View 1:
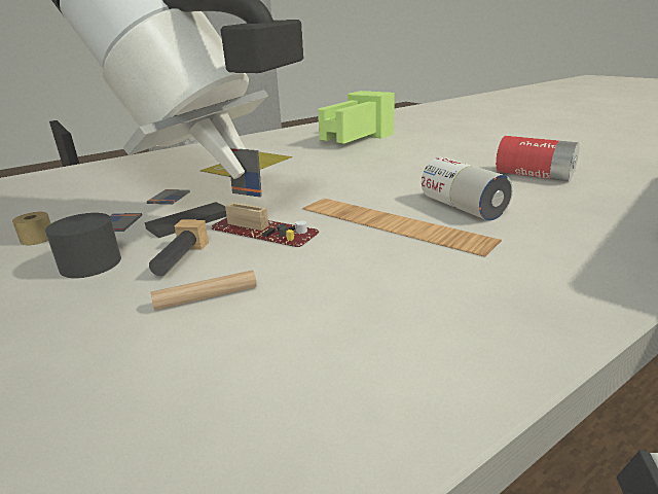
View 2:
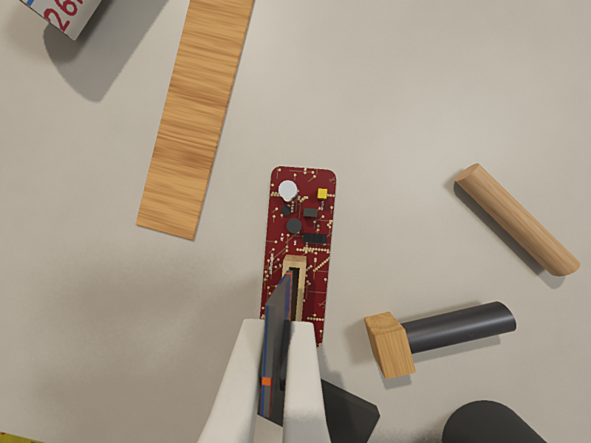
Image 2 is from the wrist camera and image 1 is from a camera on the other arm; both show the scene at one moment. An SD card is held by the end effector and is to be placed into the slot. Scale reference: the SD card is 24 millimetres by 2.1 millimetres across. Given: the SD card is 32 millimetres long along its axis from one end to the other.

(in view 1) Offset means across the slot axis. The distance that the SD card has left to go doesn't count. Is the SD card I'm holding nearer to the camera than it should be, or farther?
It's nearer than it should be.
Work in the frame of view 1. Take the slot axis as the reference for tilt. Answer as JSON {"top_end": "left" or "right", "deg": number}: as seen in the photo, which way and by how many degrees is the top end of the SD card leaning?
{"top_end": "right", "deg": 2}
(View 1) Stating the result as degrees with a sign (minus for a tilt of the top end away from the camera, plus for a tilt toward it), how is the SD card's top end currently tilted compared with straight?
-3°
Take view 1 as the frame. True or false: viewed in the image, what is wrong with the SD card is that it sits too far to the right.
True
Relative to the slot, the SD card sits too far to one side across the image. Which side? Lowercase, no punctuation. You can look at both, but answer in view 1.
right
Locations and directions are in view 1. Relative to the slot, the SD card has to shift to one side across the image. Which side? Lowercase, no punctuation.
left
